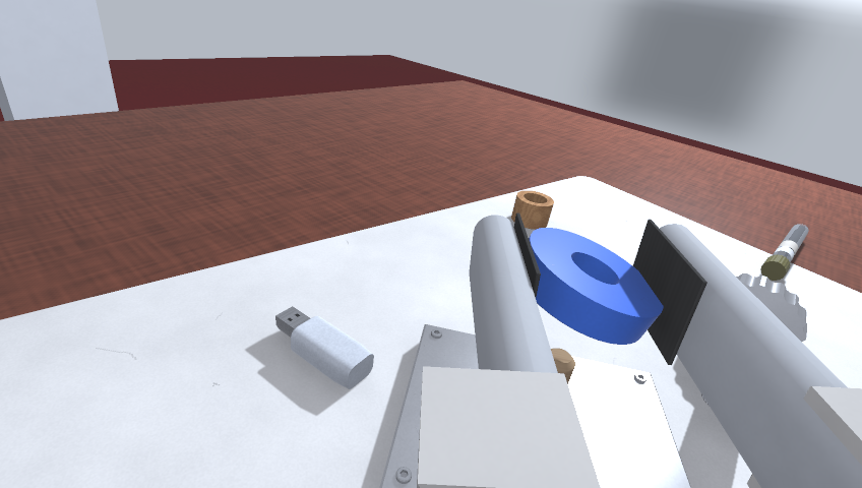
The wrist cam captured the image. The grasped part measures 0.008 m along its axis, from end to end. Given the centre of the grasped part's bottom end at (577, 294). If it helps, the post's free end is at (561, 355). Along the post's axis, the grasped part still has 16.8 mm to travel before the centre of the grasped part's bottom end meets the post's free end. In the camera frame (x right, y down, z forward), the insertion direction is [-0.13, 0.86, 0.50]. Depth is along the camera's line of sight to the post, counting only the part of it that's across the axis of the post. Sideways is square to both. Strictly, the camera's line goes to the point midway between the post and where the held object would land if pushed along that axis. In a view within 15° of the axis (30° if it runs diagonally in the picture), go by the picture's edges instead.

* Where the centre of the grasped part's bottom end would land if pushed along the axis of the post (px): (557, 346)
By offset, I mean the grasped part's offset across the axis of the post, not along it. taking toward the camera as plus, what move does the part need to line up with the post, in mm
+3 mm
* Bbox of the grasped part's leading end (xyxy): [514, 253, 641, 345]
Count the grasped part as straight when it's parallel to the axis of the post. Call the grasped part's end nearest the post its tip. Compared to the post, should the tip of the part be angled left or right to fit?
Right.
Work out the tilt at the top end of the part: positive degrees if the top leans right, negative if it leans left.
+11.9°
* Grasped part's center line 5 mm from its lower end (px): (587, 278)
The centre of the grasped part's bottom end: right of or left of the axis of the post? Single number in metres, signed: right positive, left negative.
-0.002
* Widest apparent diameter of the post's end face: 22 px
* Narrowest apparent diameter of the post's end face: 13 px
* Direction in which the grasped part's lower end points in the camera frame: [-0.36, 0.81, 0.47]
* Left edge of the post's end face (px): (551, 351)
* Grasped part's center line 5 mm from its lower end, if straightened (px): (583, 277)
